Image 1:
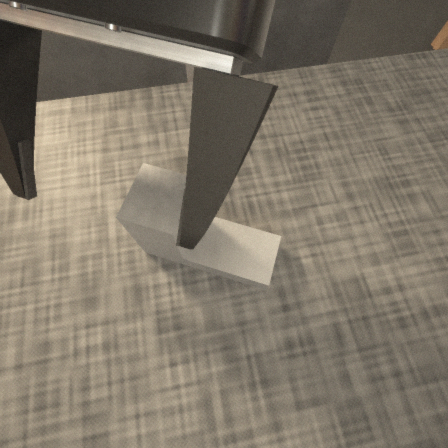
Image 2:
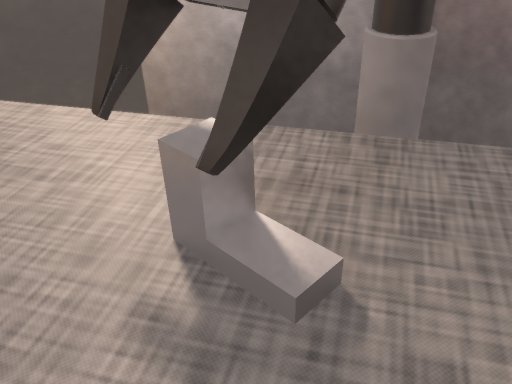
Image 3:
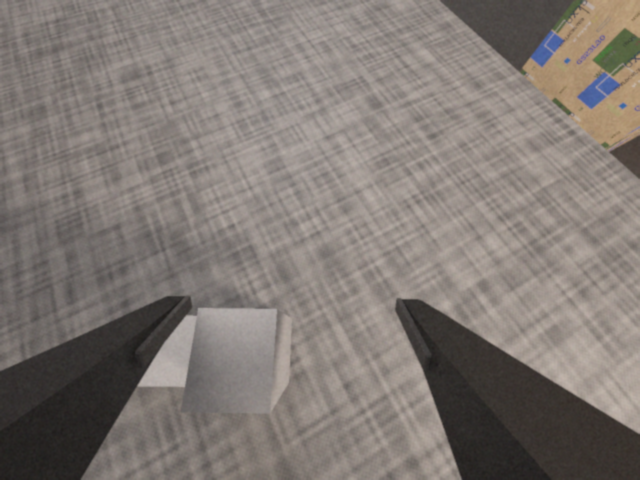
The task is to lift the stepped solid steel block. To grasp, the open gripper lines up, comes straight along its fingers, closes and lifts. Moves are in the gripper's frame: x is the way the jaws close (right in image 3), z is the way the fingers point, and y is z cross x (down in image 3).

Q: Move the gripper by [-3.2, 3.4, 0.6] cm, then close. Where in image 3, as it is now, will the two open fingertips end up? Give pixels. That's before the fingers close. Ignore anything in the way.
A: [142, 355] and [318, 357]

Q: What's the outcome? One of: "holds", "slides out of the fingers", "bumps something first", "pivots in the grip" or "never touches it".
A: holds

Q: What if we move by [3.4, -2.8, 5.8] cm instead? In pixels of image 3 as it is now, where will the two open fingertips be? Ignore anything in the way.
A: [289, 206] and [431, 208]

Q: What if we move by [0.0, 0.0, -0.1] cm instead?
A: [190, 303] and [396, 305]

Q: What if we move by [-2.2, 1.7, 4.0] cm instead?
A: [191, 286] and [336, 288]
